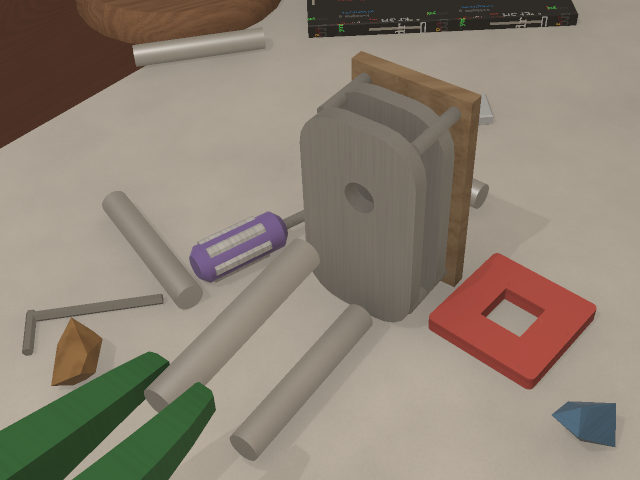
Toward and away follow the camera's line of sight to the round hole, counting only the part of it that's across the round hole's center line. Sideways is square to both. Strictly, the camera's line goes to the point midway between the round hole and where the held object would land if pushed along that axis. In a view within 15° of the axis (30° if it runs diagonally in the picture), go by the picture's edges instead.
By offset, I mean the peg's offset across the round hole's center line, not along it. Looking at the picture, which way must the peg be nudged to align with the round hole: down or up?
Up
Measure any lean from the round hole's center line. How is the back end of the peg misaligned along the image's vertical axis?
Tilted down
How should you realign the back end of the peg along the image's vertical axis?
Tilt it up
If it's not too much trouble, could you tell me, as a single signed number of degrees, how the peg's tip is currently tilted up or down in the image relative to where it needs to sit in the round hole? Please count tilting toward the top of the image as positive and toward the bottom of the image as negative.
+3°
